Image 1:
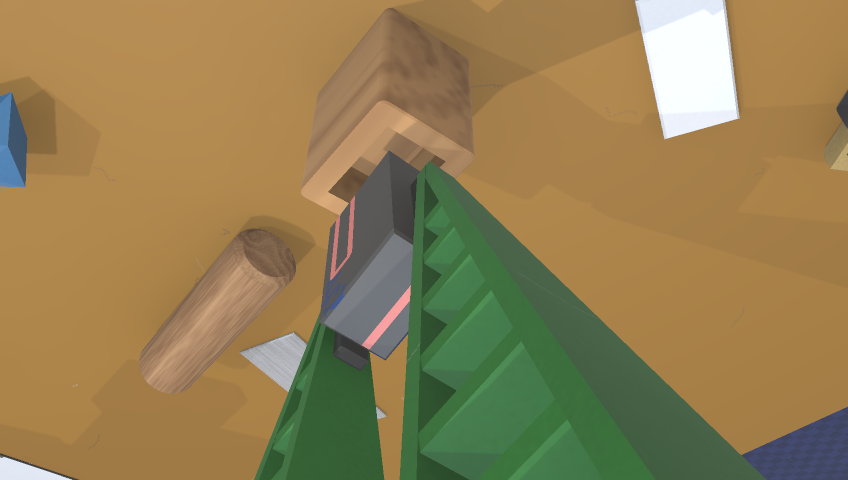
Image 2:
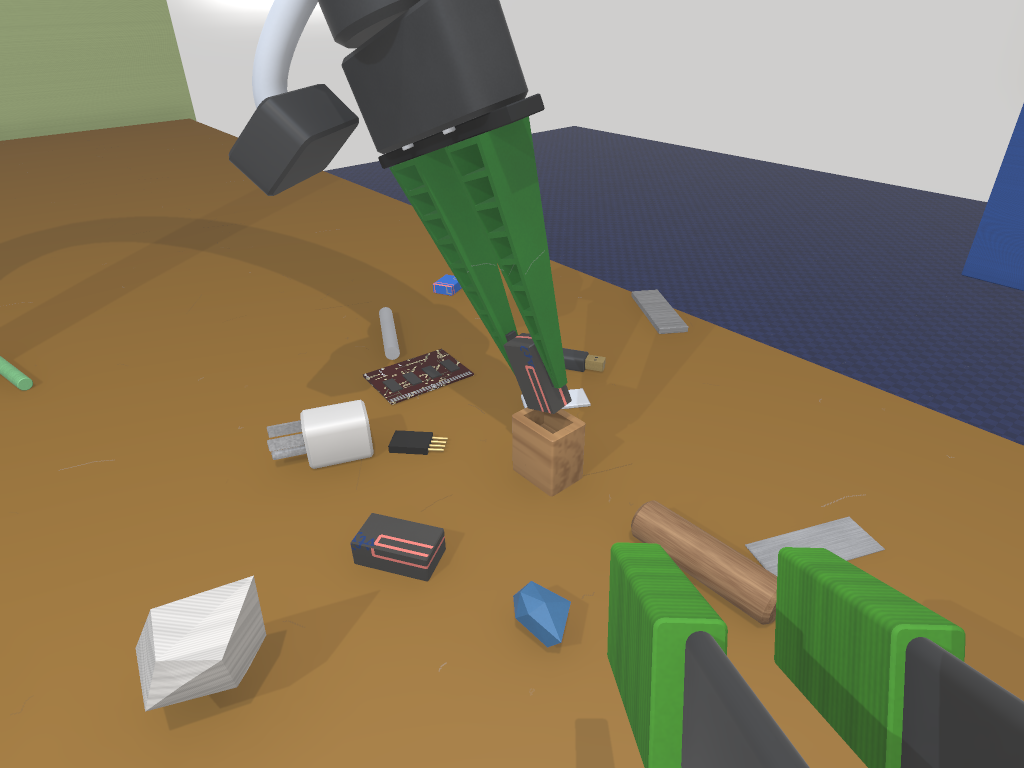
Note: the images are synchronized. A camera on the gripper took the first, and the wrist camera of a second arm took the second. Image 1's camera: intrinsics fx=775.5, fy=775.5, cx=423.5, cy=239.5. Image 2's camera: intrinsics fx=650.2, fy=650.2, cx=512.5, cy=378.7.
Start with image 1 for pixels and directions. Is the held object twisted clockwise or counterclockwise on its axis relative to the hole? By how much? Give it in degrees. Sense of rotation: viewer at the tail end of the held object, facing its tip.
0 degrees
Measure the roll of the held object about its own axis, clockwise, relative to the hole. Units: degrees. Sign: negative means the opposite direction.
0
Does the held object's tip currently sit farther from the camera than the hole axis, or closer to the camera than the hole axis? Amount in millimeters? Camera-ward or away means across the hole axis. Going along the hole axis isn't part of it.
Farther, 0.6 mm
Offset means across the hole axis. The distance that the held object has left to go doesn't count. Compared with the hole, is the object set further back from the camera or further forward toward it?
Further back
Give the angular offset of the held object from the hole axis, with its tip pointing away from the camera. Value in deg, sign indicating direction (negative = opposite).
+21
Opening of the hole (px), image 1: (385, 177)
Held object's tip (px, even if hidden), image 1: (385, 206)
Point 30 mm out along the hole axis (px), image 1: (378, 289)
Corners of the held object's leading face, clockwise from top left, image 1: (389, 152), (438, 186), (382, 256), (333, 226)
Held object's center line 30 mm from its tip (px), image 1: (388, 279)
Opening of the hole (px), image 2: (548, 418)
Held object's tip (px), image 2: (549, 405)
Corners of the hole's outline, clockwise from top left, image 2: (523, 415), (543, 404), (573, 422), (552, 433)
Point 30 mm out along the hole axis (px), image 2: (549, 366)
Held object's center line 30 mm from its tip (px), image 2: (529, 351)
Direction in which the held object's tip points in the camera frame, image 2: [0.34, 0.87, 0.36]
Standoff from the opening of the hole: 8.0 mm
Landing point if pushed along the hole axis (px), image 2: (549, 418)
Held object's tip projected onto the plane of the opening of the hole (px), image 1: (387, 179)
